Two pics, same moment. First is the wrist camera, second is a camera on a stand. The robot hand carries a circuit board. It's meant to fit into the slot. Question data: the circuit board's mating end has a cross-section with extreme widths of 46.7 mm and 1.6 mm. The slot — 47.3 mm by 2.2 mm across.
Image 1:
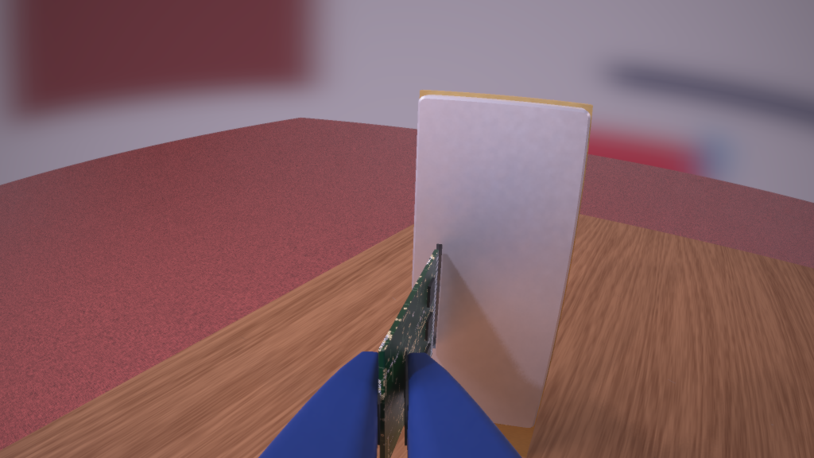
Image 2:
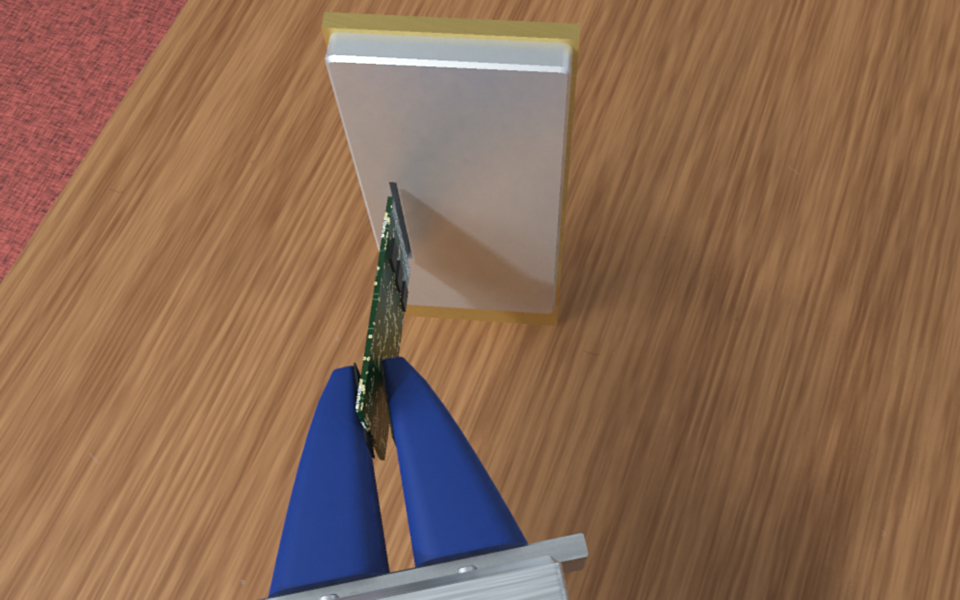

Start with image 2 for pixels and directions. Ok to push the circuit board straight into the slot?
Yes. It's lined up and straight, so guide it straight in.
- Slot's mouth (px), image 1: [436, 299]
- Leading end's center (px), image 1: [433, 304]
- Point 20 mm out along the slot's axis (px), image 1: [424, 325]
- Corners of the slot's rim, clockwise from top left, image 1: [436, 243], [442, 244], [435, 348], [430, 347]
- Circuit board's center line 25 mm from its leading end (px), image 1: [417, 339]
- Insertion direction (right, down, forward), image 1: [0.27, -0.34, 0.90]
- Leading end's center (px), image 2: [399, 235]
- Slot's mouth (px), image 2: [401, 223]
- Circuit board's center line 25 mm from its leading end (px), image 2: [389, 308]
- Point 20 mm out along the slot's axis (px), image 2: [393, 280]
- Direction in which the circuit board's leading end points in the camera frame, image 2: [0.09, -0.90, 0.42]
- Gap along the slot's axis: 4.4 mm
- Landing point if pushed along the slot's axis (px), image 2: [401, 223]
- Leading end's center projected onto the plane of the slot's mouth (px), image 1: [436, 299]
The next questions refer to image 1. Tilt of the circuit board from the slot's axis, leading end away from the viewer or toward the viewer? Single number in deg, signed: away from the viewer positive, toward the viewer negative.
0
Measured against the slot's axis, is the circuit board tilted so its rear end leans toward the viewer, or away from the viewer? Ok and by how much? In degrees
0°
